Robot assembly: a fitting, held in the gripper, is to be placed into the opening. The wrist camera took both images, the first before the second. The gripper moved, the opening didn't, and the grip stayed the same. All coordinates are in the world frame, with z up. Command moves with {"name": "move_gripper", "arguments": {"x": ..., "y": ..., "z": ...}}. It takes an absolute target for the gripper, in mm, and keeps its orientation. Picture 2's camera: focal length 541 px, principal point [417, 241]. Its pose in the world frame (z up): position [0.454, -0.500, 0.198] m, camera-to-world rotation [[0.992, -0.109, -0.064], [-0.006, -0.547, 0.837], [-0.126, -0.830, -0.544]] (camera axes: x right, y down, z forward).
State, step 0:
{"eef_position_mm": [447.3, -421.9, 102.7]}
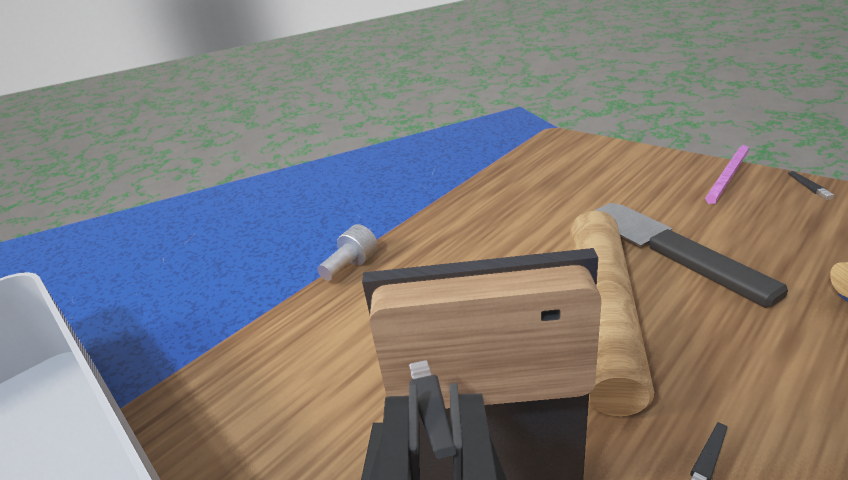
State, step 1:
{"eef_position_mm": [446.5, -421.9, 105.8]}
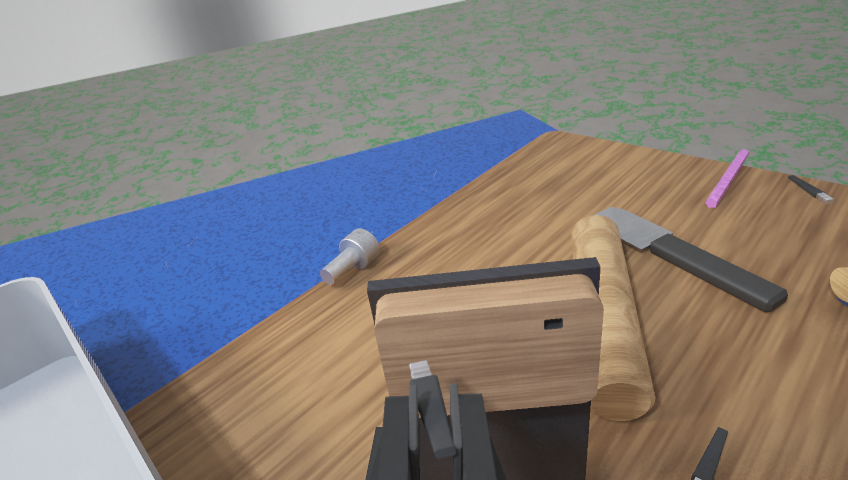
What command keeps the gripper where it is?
{"name": "move_gripper", "arguments": {"x": 446.5, "y": -421.9, "z": 105.8}}
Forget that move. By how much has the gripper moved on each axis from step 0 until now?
[-0.8, 0.0, 3.1]
